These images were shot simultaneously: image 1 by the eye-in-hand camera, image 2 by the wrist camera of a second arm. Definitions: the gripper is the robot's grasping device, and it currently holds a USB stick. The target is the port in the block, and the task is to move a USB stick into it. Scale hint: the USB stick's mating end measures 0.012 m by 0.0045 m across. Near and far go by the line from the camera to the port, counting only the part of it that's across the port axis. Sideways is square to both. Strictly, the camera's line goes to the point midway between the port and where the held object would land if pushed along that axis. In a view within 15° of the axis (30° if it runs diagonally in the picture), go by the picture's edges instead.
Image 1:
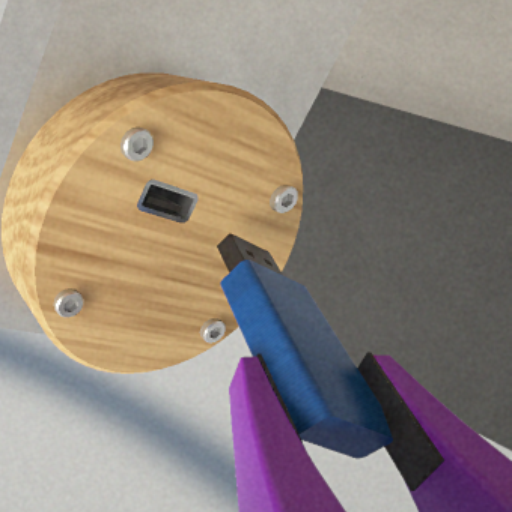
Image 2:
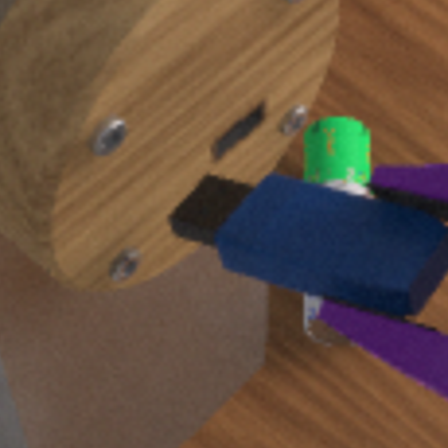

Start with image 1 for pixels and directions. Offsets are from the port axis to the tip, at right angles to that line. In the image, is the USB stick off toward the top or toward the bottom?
Bottom
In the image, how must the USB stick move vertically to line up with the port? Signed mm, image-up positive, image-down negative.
+1 mm
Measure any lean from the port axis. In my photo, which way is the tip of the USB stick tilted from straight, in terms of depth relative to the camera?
Away from the camera
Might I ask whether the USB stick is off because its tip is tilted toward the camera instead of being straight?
No
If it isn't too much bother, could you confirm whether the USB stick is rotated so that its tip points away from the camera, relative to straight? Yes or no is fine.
Yes
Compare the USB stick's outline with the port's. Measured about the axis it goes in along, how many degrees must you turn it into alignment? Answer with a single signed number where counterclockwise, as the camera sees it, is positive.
+4.3 degrees
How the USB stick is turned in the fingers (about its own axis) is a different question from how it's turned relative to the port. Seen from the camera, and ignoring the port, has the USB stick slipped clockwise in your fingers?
Yes
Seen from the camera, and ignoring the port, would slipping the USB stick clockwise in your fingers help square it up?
No
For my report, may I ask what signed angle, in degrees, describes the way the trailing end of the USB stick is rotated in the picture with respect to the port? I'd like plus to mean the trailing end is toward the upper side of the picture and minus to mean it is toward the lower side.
-20.8°
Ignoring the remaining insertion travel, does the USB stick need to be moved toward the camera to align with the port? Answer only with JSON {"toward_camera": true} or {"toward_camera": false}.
{"toward_camera": true}
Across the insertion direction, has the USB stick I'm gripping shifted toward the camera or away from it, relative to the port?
It has shifted away from the camera.
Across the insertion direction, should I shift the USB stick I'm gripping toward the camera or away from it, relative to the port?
I should shift it toward the camera.
